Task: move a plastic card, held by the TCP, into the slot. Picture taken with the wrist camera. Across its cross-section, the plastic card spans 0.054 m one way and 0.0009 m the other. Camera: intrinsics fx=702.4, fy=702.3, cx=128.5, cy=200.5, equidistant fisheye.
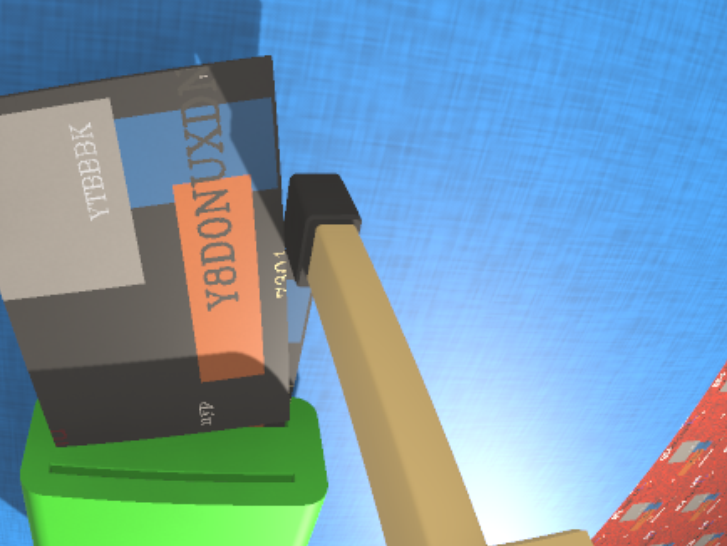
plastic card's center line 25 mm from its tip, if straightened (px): [176, 358]
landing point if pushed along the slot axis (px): [171, 447]

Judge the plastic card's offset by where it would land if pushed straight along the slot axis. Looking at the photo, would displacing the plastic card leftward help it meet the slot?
No

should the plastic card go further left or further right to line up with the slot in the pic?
further right

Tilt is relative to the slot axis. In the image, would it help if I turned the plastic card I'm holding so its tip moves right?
No
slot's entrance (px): [172, 475]

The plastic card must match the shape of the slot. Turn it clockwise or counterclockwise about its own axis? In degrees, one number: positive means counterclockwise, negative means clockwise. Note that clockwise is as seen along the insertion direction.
-4.0

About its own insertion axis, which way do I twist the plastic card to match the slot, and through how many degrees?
Clockwise, through 4.0 degrees.
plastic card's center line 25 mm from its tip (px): [157, 358]
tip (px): [171, 435]

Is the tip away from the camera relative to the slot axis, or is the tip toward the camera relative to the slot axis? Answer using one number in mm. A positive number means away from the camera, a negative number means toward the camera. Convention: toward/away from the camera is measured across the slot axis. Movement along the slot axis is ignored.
8.2

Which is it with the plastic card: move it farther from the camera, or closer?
Move it closer to the camera, 8.2 mm.
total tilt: 9.3°
